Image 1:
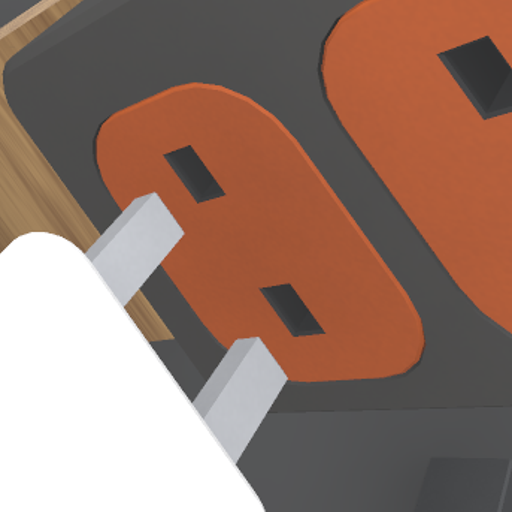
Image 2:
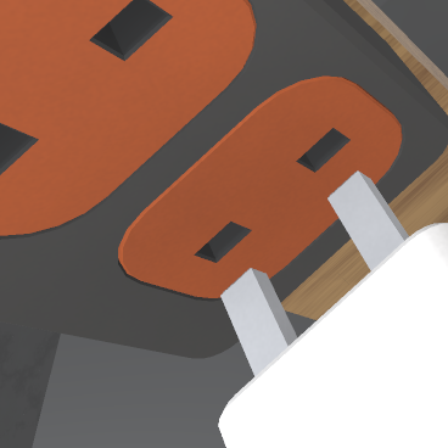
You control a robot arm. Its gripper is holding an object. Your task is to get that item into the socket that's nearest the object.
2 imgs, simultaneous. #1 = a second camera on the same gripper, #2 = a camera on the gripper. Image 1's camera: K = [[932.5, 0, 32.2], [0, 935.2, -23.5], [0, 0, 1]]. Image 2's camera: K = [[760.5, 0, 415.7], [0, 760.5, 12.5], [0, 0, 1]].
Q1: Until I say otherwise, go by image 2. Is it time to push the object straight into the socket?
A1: Yes. It's lined up and straight, so guide it straight in.
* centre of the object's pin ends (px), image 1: (212, 284)
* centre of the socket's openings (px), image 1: (242, 242)
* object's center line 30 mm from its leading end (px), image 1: (71, 472)
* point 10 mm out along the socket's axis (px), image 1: (204, 293)
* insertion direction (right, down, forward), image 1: [0.62, -0.45, 0.64]
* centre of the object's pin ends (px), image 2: (295, 234)
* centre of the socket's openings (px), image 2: (273, 196)
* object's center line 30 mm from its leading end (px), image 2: (390, 409)
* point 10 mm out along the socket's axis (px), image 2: (299, 243)
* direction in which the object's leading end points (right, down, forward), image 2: [-0.51, -0.56, 0.65]
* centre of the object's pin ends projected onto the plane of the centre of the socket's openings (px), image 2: (274, 195)
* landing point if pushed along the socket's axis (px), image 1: (243, 243)
